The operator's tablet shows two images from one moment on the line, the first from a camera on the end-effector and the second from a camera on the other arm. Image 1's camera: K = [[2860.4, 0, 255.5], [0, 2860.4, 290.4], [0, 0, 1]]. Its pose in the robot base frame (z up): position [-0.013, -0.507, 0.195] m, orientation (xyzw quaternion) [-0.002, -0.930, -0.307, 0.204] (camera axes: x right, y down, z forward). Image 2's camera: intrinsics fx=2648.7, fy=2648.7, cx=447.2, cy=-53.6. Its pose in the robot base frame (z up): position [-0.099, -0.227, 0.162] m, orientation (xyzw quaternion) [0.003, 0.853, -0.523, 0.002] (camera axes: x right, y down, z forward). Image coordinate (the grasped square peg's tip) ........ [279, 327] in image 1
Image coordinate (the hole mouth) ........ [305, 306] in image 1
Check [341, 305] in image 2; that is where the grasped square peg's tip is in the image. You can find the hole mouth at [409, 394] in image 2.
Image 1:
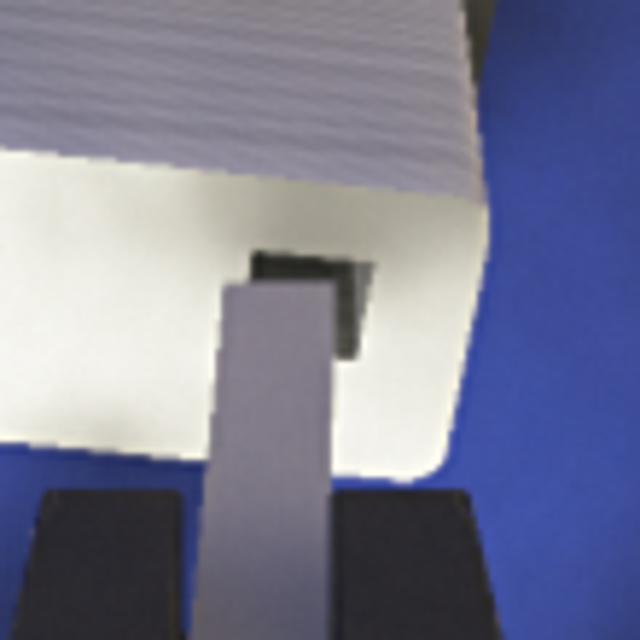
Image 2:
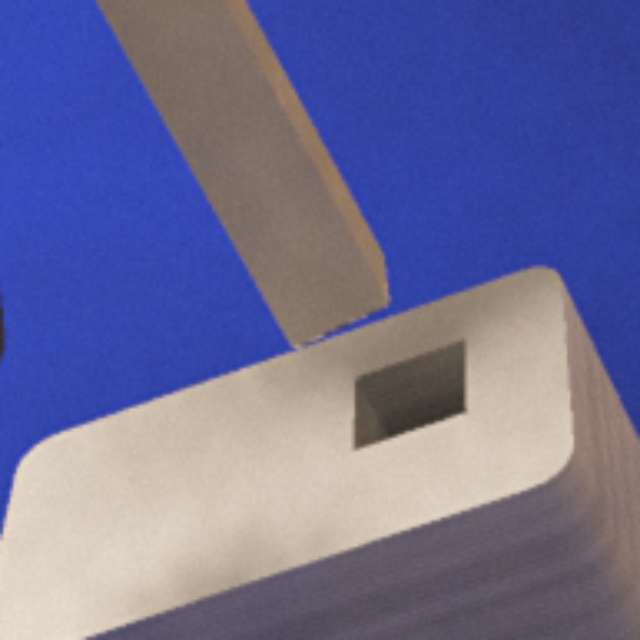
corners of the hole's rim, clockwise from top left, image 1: [252, 250], [375, 262], [357, 361], [237, 349]
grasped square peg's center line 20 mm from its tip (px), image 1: [270, 481]
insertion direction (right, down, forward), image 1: [0.00, -0.58, 0.82]
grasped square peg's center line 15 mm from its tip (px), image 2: [249, 138]
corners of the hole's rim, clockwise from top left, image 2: [355, 377], [465, 339], [466, 412], [352, 451]
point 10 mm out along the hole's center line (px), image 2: [355, 290]
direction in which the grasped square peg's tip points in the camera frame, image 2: [0.43, 0.84, 0.32]
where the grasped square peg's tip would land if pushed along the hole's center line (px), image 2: [380, 379]
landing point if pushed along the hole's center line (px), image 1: [278, 269]

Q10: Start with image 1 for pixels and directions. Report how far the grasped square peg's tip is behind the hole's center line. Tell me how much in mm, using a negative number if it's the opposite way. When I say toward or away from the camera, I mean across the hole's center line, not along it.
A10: -3.4

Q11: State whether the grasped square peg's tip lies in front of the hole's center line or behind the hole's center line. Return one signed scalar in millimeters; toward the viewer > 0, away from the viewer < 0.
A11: 3.4

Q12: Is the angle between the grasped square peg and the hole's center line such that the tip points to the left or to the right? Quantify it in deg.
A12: right, 1.9 deg

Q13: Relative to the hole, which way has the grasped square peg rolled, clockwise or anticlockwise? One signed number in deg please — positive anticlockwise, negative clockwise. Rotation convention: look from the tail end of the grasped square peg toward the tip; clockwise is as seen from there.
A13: 7.0

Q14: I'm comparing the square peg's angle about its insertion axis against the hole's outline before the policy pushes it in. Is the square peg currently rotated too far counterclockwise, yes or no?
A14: Yes.

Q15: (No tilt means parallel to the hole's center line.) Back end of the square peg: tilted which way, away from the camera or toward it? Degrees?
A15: Toward the camera, 6.0°

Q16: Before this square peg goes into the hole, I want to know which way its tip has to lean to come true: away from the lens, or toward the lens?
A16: Toward the lens

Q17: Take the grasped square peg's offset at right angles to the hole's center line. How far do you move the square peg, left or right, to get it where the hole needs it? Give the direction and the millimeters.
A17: 1.9 mm right

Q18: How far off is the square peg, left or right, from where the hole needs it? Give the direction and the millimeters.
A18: 1.9 mm left

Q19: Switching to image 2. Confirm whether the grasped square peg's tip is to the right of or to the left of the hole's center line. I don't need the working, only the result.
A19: left

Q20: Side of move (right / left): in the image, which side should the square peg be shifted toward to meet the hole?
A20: Right
